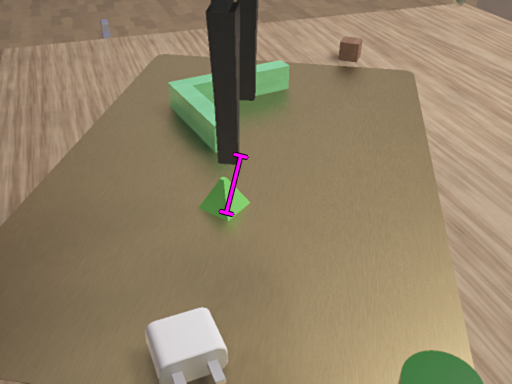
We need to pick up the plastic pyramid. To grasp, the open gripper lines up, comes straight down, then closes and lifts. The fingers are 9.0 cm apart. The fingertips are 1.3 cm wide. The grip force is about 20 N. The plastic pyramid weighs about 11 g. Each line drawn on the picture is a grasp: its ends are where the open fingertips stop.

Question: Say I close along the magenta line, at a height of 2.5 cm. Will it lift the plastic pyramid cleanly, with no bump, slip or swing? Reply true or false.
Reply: false

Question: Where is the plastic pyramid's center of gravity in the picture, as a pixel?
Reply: (224, 197)
